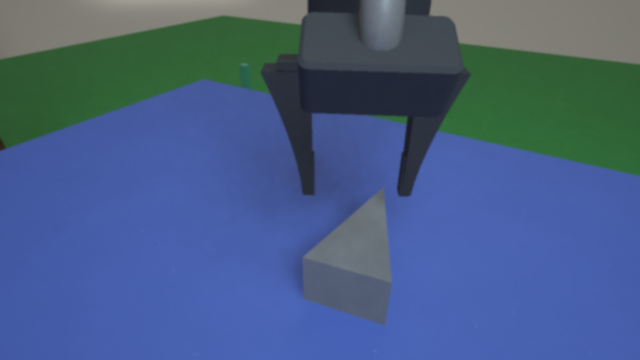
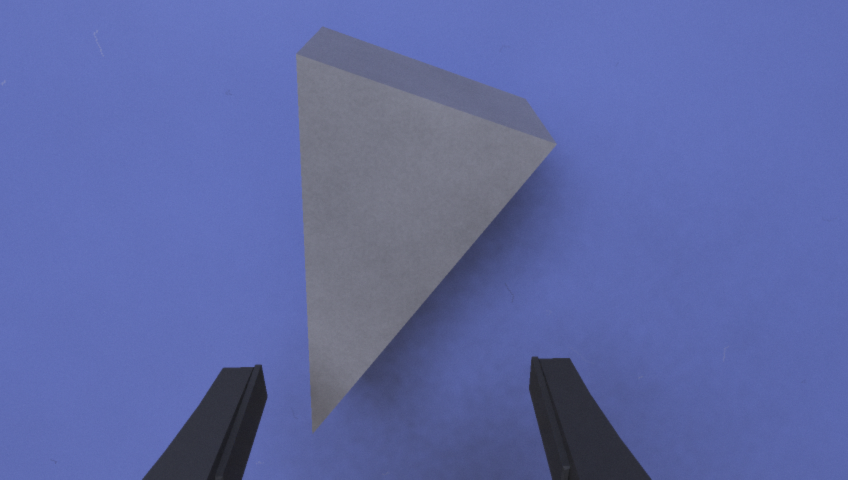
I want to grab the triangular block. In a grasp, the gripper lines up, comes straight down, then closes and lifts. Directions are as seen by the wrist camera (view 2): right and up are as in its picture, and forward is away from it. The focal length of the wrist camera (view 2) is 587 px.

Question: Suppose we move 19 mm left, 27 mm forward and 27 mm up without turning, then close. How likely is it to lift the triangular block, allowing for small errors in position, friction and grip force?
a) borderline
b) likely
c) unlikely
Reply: a
